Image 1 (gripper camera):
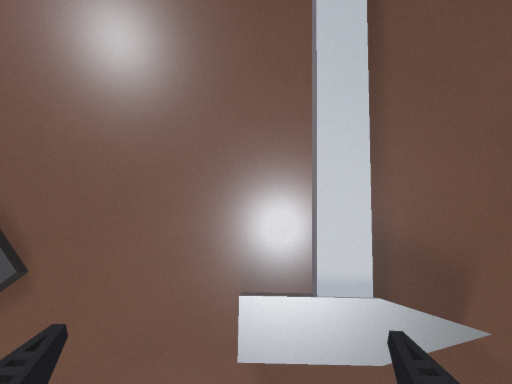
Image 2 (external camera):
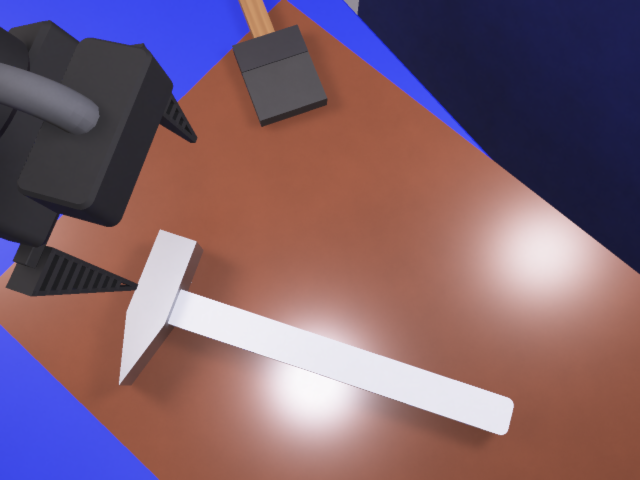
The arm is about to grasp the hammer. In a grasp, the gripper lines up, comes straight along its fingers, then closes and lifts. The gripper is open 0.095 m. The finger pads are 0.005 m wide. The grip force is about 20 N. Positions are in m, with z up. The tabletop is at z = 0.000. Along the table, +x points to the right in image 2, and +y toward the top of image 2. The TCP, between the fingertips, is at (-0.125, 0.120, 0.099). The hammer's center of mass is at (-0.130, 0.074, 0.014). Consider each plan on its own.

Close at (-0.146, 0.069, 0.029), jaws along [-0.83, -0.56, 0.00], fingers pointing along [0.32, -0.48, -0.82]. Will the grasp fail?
Yes.

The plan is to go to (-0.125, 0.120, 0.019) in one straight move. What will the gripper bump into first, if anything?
The hammer

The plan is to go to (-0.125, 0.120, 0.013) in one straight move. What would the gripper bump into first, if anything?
The hammer

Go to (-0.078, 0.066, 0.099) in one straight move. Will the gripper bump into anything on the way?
No.

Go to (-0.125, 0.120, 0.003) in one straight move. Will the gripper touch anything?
Yes.
